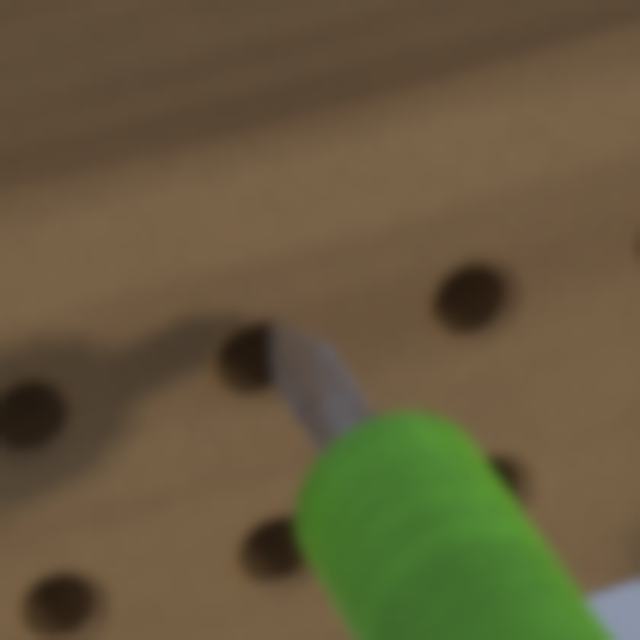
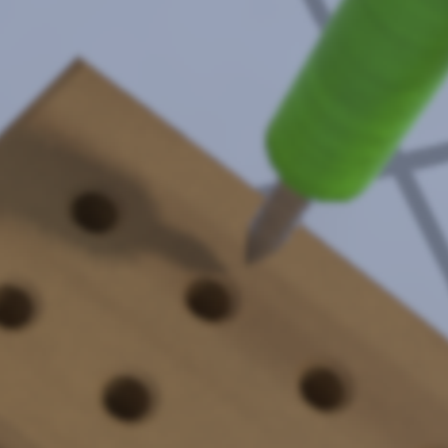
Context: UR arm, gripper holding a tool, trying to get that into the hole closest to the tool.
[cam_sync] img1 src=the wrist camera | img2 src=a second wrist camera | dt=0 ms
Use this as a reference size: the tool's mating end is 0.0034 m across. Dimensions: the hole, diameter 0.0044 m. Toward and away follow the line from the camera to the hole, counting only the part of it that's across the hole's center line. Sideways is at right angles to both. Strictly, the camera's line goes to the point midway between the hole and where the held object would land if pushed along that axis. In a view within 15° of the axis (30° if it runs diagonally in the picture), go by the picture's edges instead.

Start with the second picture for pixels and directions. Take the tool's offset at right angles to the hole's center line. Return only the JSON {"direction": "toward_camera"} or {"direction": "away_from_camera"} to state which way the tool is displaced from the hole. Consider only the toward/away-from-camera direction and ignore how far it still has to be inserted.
{"direction": "away_from_camera"}
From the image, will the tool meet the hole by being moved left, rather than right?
Yes
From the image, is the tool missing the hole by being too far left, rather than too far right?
No
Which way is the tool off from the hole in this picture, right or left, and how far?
Right, 1.2 mm
